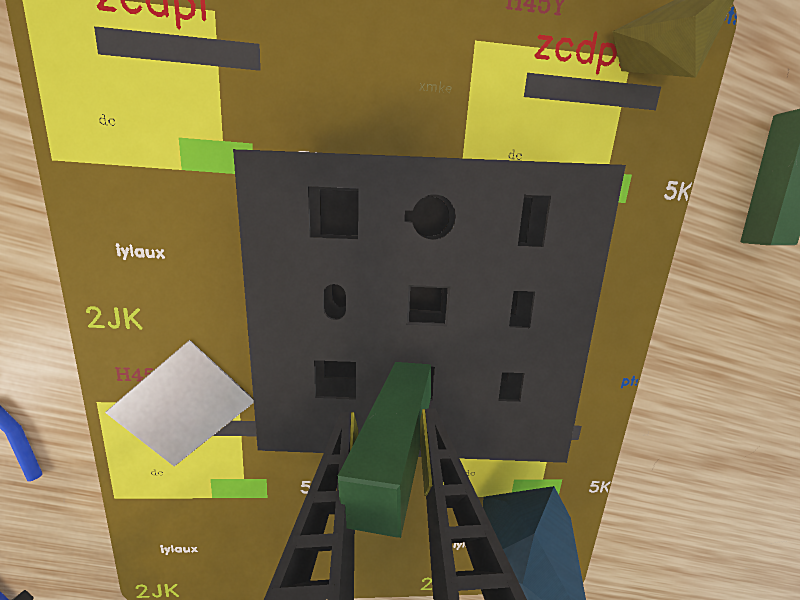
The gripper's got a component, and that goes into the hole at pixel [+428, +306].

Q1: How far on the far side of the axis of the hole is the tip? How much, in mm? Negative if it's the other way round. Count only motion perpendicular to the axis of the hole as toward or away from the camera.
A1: 29

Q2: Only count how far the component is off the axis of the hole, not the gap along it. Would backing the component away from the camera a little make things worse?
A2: Yes

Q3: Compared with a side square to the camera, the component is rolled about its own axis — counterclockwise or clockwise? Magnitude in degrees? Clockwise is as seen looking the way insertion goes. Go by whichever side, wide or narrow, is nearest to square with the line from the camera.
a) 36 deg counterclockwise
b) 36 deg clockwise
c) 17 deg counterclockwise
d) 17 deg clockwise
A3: c

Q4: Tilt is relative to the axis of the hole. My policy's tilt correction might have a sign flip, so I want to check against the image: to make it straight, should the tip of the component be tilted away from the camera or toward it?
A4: The tip should be tilted toward the camera.

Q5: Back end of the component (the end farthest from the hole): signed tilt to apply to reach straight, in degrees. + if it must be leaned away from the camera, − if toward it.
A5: 2°

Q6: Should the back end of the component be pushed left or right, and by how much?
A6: Right, 11°

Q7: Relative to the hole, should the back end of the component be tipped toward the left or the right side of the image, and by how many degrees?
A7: Toward the right side, 11 degrees

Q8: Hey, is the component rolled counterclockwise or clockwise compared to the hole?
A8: counterclockwise
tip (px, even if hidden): (413, 378)
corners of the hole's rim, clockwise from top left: (410, 287), (448, 288), (445, 324), (408, 322)
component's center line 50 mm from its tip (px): (384, 463)
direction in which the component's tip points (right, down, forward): [0.20, -0.24, 0.95]
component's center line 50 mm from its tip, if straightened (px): (419, 467)
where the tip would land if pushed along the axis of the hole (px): (412, 370)
